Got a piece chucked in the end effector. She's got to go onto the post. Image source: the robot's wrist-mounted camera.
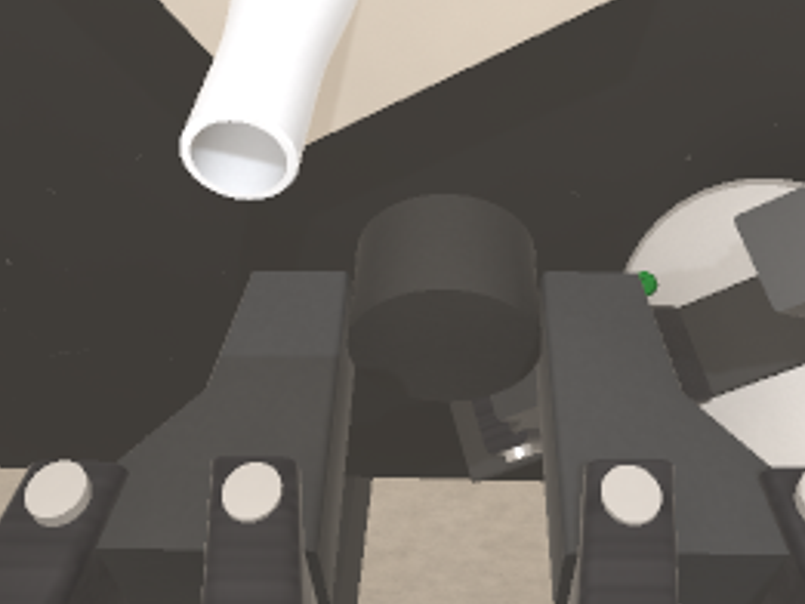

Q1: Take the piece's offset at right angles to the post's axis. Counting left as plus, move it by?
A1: 23.9 mm
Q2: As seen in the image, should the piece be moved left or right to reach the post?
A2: Left
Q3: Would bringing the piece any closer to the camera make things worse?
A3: No
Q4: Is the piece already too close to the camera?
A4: No
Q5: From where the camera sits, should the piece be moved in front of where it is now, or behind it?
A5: in front
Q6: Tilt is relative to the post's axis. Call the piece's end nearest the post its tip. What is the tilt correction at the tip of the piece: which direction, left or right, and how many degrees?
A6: Right, 3°
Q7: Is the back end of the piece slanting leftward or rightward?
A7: It slants rightward.
